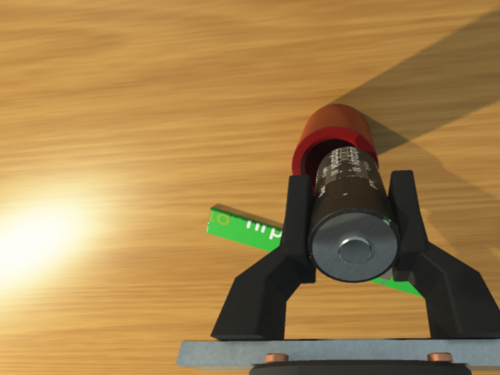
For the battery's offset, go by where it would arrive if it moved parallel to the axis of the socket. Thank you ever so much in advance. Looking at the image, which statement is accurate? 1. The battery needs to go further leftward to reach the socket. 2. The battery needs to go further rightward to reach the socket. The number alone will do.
1

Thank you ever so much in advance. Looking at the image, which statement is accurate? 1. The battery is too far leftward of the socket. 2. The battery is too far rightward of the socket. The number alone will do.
2

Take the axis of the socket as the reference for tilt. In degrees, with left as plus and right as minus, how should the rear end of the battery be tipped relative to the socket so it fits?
+2°

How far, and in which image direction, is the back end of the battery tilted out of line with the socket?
2° to the right

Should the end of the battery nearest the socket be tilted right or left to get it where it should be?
right
